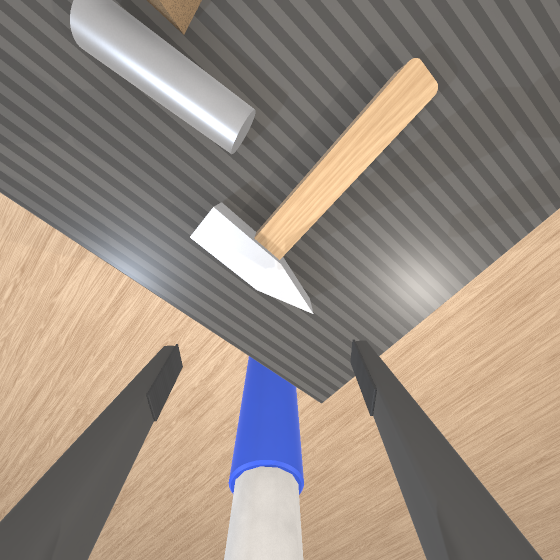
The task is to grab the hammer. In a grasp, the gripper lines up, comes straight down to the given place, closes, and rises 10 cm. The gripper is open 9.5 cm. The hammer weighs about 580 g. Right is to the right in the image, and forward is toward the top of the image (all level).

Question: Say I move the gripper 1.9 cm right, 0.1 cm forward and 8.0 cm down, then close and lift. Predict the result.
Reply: It swings in the fingers, since they grip too far from its center of mass.

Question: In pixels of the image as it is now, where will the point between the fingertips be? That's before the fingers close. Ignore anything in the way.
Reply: [292, 290]

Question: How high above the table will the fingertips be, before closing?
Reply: 1.3 cm

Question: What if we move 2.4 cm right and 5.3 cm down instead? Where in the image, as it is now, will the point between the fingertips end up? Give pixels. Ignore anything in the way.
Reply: [301, 307]

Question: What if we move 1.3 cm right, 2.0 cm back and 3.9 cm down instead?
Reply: [287, 340]

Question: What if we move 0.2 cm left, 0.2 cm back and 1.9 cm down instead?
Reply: [264, 336]
